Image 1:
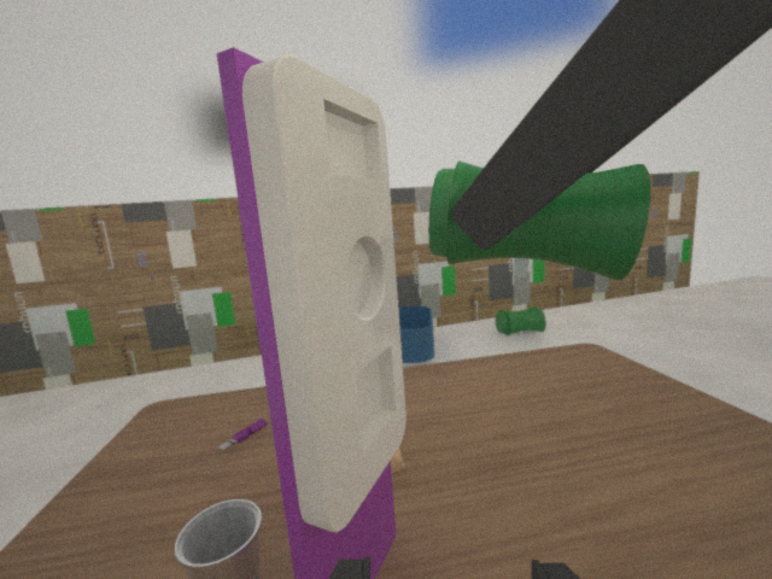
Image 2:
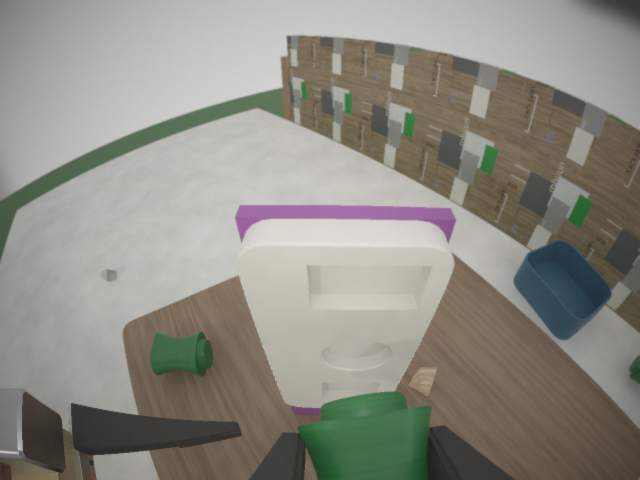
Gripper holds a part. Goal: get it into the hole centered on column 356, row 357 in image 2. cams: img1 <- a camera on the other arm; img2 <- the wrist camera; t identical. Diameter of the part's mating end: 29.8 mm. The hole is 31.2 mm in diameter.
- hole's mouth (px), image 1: (368, 278)
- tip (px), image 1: (436, 213)
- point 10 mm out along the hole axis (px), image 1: (391, 278)
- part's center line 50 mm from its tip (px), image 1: (597, 222)
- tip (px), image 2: (362, 401)
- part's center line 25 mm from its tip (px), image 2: (372, 470)
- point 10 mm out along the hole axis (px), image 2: (356, 376)
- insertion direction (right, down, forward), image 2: [0.04, -0.67, 0.74]
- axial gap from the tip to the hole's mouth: 29.2 mm
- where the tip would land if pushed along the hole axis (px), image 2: (359, 331)
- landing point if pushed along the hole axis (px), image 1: (362, 218)
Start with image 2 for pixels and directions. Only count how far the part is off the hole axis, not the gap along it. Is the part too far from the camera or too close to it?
Too close to the camera, by 23.1 mm.
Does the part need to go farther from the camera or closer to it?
Farther from the camera, by 23.1 mm.
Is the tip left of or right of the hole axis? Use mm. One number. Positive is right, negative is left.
1.9
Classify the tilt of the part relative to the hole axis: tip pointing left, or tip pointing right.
left
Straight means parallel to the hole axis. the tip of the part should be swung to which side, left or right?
right
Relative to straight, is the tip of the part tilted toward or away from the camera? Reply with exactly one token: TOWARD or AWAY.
TOWARD
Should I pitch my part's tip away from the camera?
Yes.
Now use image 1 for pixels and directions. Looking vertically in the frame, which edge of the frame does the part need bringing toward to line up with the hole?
The bottom edge
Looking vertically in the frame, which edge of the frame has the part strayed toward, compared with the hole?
The top edge
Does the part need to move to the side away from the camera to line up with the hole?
Yes
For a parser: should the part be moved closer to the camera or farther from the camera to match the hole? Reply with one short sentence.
It should be moved farther from the camera.
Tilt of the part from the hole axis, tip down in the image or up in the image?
up
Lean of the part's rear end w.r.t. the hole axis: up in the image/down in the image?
down
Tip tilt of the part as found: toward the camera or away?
As found, the tip is tilted 8° toward the camera.
